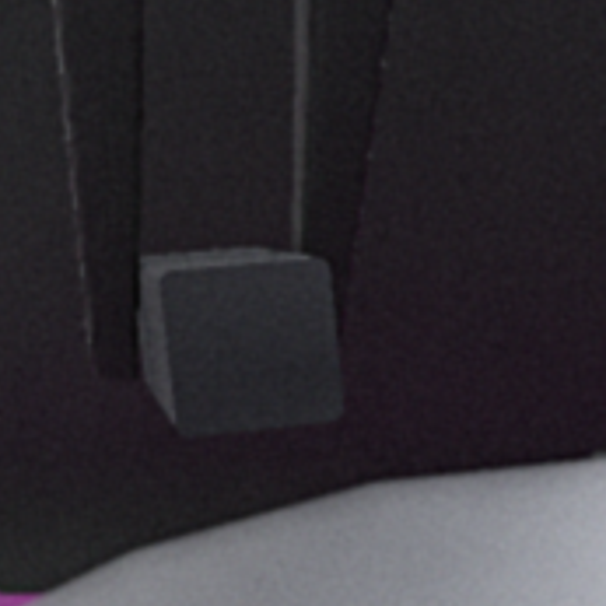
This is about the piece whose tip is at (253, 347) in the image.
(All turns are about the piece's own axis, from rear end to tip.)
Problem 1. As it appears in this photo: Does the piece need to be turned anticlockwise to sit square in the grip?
no
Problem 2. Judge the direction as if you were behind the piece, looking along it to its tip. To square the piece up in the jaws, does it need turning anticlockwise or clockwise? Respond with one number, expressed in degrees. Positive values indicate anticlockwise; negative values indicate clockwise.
7
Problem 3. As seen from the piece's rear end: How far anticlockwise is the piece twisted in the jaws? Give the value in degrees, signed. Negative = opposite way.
-7
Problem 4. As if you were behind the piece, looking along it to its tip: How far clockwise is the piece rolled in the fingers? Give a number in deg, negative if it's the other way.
7
